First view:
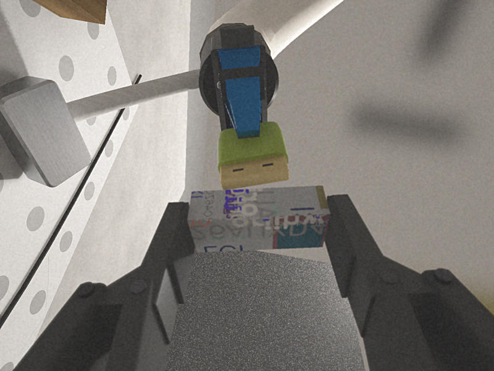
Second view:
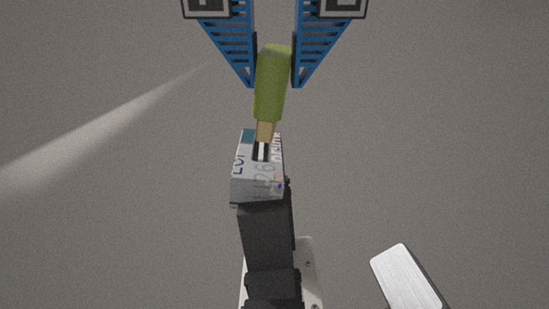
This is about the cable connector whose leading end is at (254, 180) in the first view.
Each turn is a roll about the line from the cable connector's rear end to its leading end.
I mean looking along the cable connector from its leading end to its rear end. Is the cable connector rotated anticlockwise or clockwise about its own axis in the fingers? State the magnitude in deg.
anticlockwise, 6.2 deg

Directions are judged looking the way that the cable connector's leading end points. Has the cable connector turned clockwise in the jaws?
yes

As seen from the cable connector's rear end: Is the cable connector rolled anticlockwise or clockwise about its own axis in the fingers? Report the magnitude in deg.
clockwise, 6.2 deg

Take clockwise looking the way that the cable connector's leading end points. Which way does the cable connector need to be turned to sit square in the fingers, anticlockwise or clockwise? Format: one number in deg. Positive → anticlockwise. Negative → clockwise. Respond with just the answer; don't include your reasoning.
+6.2
